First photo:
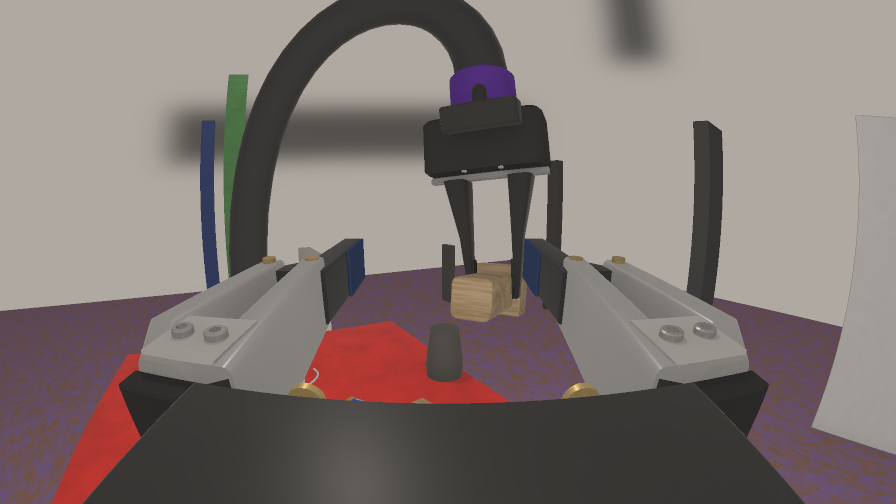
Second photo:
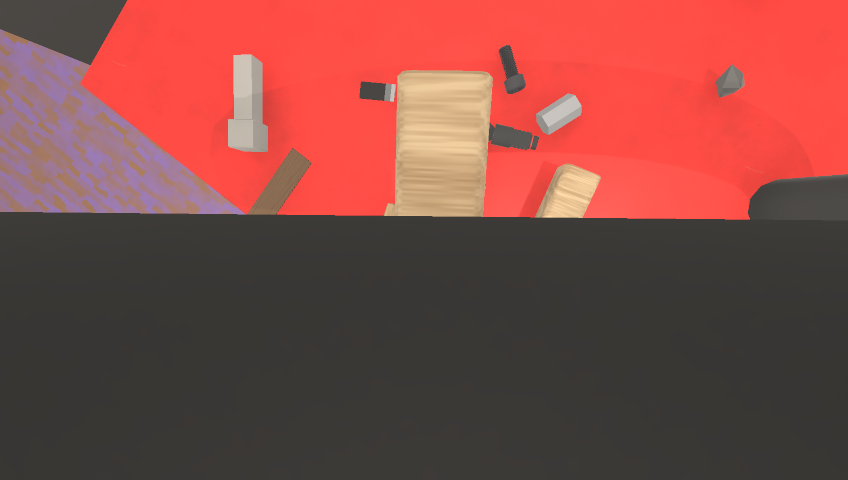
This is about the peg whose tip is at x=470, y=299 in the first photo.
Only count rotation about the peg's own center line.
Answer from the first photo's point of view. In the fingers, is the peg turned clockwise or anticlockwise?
Clockwise
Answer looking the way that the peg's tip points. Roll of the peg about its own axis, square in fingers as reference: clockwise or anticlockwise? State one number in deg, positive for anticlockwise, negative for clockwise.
6
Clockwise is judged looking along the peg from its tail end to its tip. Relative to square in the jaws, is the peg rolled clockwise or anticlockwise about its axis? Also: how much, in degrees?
6 degrees anticlockwise
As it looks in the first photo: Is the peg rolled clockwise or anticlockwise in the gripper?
Clockwise
